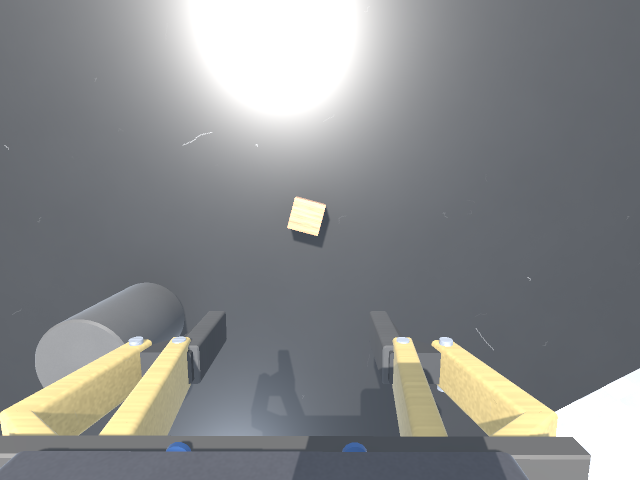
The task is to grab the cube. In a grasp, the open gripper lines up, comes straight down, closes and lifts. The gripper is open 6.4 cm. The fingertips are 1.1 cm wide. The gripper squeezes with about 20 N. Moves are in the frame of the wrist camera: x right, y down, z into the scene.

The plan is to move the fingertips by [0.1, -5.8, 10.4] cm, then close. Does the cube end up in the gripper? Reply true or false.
true
